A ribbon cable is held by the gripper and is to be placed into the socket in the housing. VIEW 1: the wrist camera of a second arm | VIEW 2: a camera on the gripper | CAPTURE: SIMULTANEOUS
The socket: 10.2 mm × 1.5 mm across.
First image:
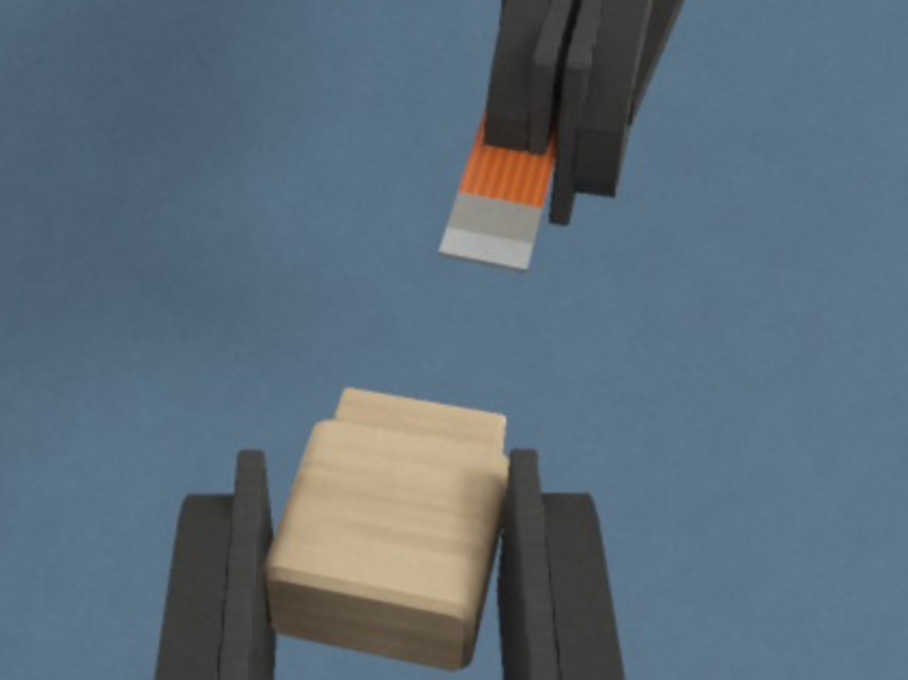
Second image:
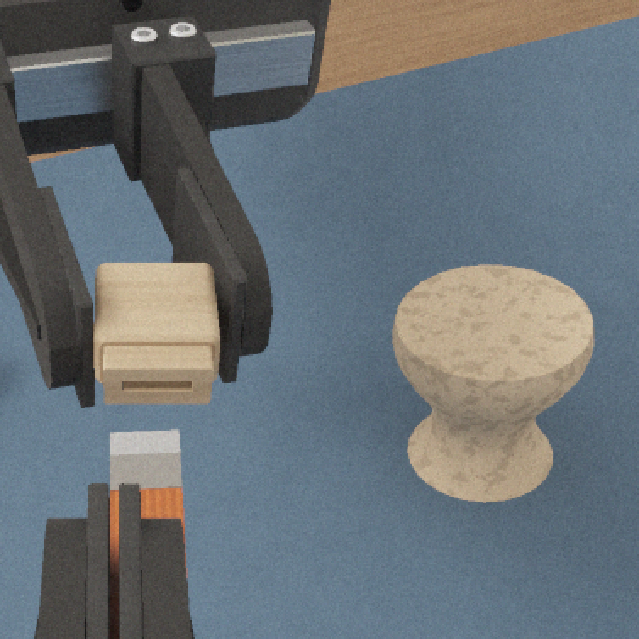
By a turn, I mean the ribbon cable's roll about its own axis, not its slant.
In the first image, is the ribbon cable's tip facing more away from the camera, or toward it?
toward
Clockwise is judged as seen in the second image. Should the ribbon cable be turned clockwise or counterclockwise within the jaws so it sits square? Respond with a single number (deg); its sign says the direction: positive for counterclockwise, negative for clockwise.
-3.8
